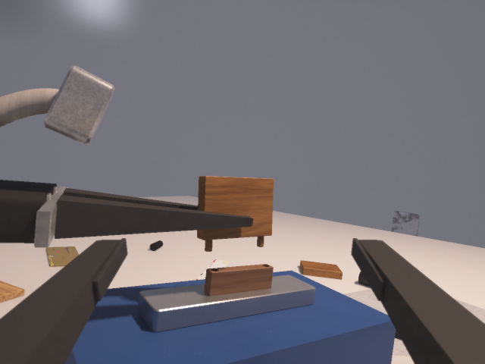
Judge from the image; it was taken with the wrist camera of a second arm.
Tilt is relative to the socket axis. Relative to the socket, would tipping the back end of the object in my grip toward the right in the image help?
Yes
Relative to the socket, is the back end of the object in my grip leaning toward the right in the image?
No
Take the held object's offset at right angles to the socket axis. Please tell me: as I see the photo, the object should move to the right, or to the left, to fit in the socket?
To the right
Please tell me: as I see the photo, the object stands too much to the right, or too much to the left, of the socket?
Too much to the left
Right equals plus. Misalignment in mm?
-5.6 mm
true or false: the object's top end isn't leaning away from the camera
false
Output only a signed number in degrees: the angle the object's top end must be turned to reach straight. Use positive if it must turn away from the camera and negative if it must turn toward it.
-3
